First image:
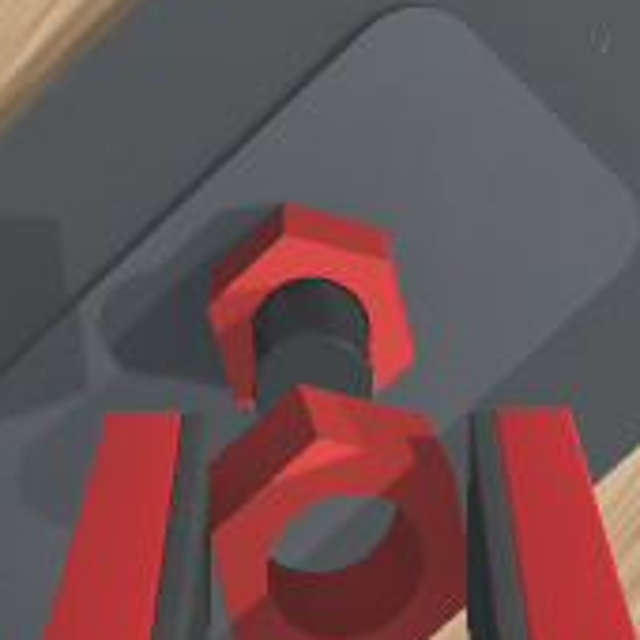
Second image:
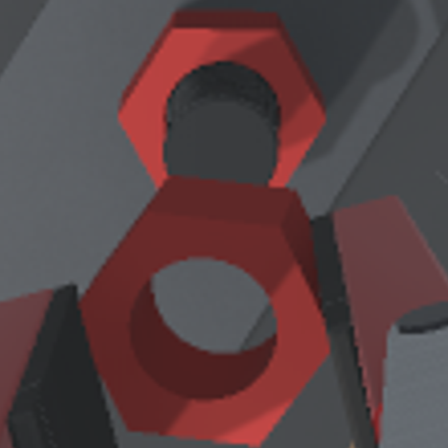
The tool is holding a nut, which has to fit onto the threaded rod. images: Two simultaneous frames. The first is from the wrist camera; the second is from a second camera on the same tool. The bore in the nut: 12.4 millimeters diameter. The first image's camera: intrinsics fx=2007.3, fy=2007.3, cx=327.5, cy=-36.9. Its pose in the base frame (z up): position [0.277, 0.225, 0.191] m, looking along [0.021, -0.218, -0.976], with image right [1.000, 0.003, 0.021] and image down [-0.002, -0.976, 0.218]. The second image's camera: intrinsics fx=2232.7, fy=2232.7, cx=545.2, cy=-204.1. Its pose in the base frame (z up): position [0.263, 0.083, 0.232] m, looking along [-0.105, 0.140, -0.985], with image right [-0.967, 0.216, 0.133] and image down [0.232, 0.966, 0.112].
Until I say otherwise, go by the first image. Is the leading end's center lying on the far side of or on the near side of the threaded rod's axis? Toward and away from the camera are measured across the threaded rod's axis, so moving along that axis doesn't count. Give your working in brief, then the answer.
The first image: leading end at [322, 503], threaded rod at [312, 391]
The second image: leading end at [223, 285], threaded rod at [221, 154]
Let g be the gap along the axis, d the offset away from the first image's camera, and s the offset to the right in the first image
s ≈ 0.5 mm
In the first image it looks 9.0 mm out along the axis: 0.42 g + 0.91 d = 9.0
In the second image it looks 11.4 mm out along the axis: 0.27 g - 0.92 d + 0.29 s = 11.4
Solving: g = 29.3 mm, d = -3.6 mm
=> near side
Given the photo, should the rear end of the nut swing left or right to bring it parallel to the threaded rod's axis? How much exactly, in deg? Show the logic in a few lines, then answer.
Leading end at [322, 503]
10 mm back along its center line: [345, 565]
If it were straight, that would be at [325, 565]
The difference has a component of 20.4 px right
At about 12.99 px/mm, that's 20.4 / 12.99 = 1.6 mm
Its rear end leans asin(1.6 / 10) = 9° that way, so its leading end points left
=> left, 9 deg
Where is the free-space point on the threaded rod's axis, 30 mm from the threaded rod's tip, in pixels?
[317, 547]
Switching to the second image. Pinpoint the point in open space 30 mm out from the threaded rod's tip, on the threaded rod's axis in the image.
[218, 246]
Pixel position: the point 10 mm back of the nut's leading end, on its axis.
[203, 328]
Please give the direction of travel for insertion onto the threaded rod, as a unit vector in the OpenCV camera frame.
[-0.13, -0.11, 0.98]
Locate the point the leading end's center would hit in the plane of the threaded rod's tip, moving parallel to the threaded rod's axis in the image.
[225, 189]
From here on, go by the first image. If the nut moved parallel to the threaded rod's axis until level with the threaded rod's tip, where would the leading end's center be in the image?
[317, 355]
